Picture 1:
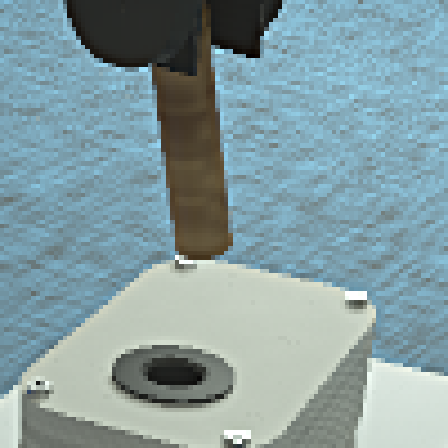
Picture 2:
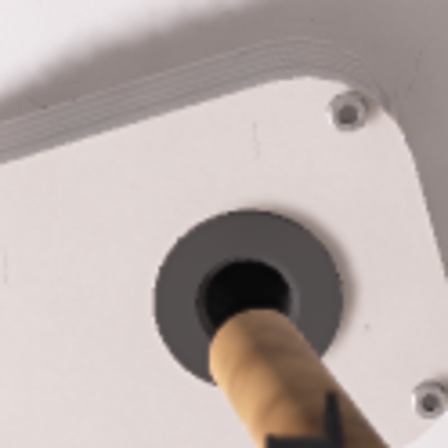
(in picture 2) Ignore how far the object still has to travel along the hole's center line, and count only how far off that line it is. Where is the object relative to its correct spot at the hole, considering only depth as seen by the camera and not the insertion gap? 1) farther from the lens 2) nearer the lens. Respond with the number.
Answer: 2
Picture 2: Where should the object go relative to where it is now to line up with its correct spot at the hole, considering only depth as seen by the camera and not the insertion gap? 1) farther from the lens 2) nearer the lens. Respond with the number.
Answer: 1
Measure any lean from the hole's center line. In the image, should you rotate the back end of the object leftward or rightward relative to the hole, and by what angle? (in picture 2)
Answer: Leftward, 15°
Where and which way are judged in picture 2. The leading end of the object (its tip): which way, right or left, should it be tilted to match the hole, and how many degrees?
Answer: Right, 15°
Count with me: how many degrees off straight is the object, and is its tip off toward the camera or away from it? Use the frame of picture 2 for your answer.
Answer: 2 degrees, toward the camera.
